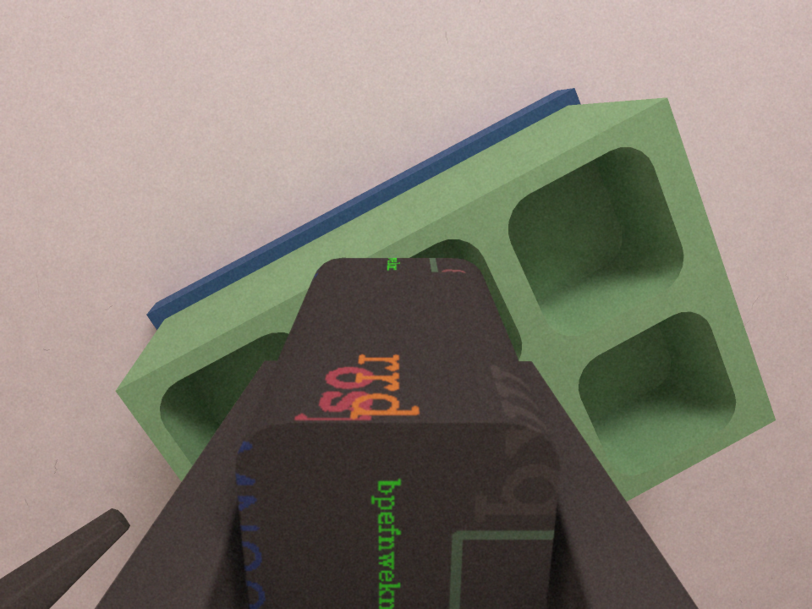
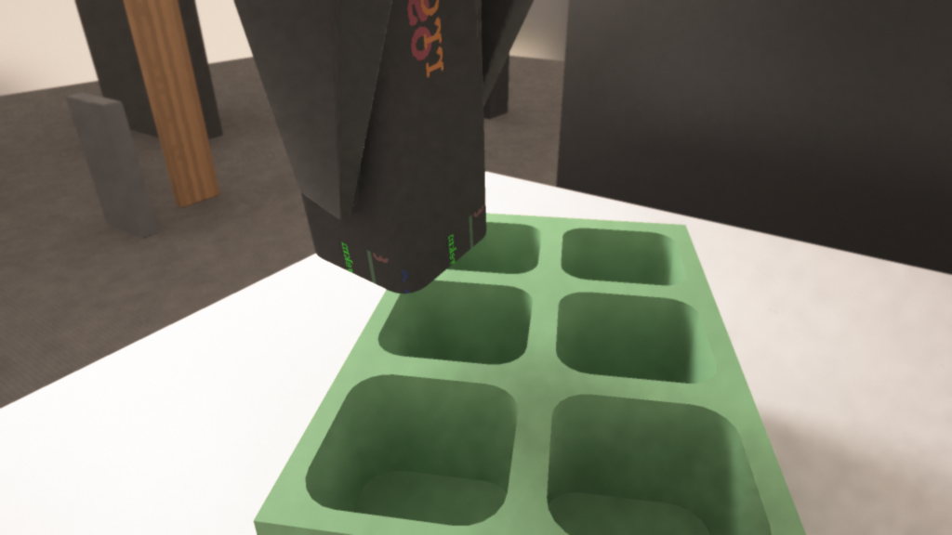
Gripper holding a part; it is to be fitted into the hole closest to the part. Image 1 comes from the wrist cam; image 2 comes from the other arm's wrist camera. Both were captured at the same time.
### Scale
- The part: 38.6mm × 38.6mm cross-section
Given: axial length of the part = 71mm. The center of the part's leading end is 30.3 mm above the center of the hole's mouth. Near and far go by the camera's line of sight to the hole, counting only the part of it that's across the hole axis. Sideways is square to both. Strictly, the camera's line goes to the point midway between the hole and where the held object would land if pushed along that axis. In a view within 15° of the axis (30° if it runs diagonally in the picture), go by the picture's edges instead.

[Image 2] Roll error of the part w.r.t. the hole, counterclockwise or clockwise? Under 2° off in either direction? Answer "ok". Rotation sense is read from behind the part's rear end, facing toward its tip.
clockwise

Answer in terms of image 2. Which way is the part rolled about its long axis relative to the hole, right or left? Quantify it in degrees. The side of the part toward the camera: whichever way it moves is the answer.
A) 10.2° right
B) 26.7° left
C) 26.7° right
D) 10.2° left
B

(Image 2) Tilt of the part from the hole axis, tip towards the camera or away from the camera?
away

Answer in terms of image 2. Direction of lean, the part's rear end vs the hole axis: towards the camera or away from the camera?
towards

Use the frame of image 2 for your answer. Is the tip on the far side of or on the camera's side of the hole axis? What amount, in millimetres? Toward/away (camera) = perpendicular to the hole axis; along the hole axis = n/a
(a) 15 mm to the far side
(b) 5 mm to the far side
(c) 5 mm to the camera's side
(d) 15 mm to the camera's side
c

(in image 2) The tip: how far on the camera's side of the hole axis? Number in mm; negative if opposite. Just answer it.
5

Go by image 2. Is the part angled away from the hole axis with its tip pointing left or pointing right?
right

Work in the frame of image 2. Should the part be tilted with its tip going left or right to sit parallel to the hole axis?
left

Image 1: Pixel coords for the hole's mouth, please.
(431, 334)

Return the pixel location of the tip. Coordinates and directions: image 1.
(398, 339)

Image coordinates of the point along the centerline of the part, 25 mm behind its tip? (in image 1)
(398, 389)

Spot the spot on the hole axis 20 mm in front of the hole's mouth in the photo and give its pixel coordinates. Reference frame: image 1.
(447, 358)

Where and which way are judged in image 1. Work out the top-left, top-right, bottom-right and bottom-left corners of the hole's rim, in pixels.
(321, 304), (469, 225), (532, 361), (396, 435)

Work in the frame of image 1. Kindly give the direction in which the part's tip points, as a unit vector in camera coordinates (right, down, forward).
[-0.01, -0.33, 0.94]

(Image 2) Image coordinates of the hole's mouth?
(459, 317)

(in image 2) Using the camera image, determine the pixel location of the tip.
(402, 239)

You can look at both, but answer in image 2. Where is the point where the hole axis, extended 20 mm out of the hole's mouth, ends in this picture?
(458, 262)

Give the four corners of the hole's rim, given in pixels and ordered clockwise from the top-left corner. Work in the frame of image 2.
(408, 278), (534, 287), (524, 367), (368, 353)

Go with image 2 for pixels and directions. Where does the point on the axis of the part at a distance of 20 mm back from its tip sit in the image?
(394, 178)

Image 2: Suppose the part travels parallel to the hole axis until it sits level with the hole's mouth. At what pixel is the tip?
(408, 328)

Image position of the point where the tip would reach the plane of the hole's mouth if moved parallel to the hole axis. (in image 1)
(381, 304)
